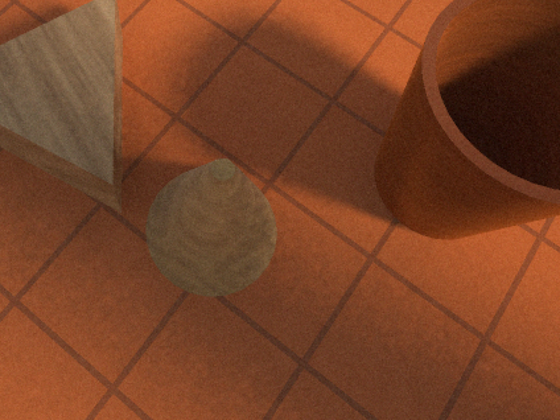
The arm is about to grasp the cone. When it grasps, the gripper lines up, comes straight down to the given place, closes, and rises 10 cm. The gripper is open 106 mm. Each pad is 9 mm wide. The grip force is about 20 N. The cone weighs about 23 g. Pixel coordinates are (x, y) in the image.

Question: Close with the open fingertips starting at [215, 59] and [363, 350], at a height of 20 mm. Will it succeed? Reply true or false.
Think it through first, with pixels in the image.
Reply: Way in: clear.
Between the pads: nothing. They close 3 mm to the side of it.
Answer: false
